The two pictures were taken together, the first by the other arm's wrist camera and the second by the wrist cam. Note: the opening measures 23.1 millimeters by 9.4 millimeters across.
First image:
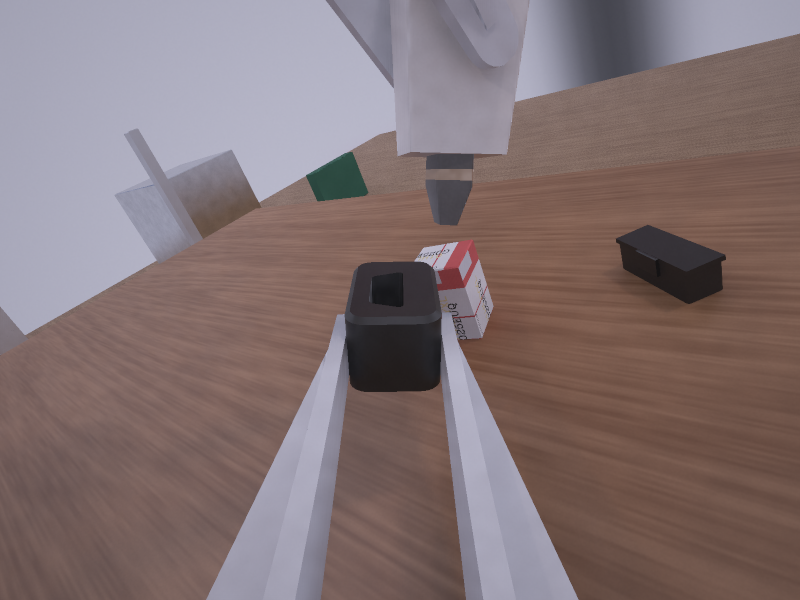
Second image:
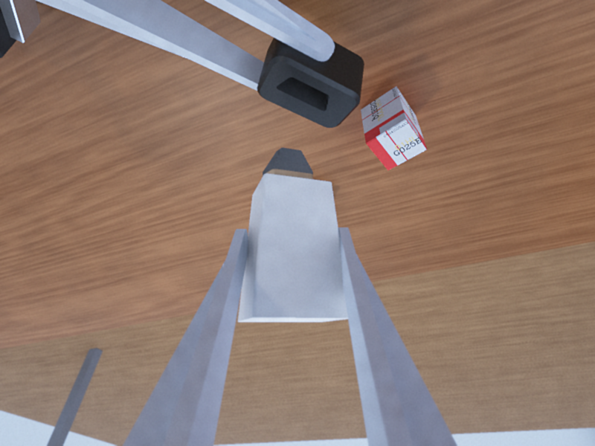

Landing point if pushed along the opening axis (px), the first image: (443, 282)

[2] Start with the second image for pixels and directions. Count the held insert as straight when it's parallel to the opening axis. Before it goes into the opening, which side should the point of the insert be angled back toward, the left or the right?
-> It should be angled back toward the right.

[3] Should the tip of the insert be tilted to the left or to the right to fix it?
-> The tip should be tilted to the right.

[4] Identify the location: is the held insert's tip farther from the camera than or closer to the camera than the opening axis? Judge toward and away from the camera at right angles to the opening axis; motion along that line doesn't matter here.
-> Farther

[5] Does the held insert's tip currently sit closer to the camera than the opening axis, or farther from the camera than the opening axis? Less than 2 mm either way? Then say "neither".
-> Farther
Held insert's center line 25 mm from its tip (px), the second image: (290, 205)
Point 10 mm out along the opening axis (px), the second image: (301, 112)
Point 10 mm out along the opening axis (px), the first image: (385, 255)
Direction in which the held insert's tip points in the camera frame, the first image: [-0.02, 0.97, 0.25]
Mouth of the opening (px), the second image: (305, 93)
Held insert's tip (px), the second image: (290, 151)
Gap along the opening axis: 17.6 mm

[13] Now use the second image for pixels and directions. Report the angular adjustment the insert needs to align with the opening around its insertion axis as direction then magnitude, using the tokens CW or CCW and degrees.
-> CW 7

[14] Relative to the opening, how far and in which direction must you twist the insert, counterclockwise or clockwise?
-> Twist it 7° clockwise.

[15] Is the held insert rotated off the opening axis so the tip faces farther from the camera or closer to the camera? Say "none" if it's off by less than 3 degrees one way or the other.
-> Closer

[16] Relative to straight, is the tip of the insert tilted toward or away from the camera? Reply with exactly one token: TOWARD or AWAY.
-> TOWARD
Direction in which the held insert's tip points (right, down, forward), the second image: [-0.01, -0.95, 0.31]

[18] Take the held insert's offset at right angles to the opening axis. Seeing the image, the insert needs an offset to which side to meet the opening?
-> The right
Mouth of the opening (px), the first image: (386, 288)
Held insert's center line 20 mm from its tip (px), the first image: (447, 146)
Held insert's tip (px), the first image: (444, 223)
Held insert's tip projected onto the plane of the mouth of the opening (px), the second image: (296, 119)
